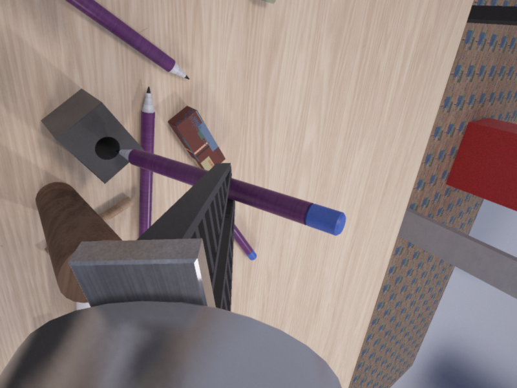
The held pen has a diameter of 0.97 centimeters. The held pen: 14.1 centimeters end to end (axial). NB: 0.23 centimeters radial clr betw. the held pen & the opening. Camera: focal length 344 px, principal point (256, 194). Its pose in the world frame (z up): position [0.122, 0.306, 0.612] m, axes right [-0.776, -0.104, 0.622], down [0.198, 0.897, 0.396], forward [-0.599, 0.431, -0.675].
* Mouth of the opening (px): (107, 148)
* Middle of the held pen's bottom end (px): (116, 150)
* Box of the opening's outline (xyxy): [94, 136, 119, 159]
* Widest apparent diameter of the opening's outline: 25 px
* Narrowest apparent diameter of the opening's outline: 23 px
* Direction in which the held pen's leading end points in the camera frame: [-0.82, -0.27, 0.50]
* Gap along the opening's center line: 2.1 mm
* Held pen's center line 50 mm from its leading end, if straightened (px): (151, 182)
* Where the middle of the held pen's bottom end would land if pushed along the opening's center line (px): (115, 149)
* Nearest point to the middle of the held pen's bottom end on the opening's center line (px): (108, 149)
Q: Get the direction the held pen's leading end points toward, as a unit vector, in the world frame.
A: [0.29, 0.06, -0.96]
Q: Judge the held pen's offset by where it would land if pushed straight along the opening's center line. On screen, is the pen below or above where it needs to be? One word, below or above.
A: below
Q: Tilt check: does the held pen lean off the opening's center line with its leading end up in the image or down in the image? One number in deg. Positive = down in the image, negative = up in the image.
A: +1
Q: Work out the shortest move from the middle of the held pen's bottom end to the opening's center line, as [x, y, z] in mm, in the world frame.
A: [4.4, -1.3, 0.0]
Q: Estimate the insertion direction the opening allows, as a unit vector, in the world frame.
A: [0.00, 0.00, -1.00]
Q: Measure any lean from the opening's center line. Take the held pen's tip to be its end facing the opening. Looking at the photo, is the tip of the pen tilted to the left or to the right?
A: To the left.
